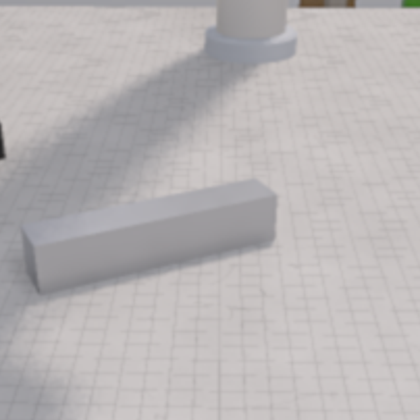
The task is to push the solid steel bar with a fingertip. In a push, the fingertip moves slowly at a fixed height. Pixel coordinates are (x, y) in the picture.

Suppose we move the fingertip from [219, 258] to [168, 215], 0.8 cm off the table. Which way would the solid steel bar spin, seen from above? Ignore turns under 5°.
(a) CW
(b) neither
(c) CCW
c
